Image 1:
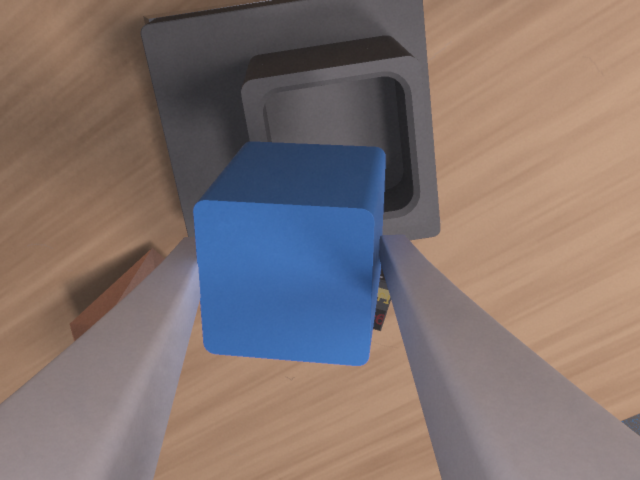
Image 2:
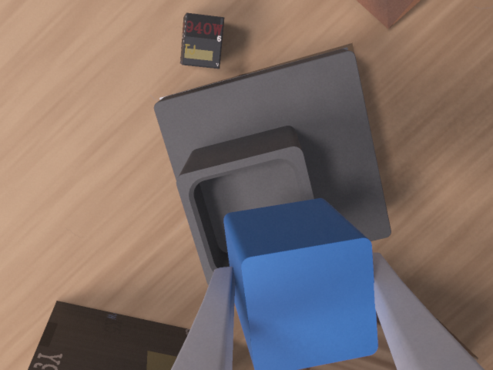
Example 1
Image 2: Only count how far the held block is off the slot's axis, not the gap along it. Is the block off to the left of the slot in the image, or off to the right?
It's off to the right.
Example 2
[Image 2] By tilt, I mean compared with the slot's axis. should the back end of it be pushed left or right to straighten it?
left
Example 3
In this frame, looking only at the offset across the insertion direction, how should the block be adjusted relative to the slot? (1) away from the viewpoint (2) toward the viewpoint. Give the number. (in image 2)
1
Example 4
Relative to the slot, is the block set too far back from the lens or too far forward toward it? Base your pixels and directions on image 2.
Too far forward toward the lens, 2.8 mm.
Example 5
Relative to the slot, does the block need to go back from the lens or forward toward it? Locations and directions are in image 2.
Back from the lens, 2.8 mm.
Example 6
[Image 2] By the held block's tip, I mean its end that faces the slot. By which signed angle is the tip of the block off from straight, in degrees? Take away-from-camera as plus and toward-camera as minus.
+2°
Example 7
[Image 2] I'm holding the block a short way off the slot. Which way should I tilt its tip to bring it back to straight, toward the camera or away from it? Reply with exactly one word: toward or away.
toward
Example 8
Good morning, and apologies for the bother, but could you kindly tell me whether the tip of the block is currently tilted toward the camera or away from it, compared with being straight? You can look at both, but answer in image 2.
Away
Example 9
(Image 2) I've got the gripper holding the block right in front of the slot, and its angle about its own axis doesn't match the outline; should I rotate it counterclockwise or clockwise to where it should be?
Rotate it 8° counterclockwise.
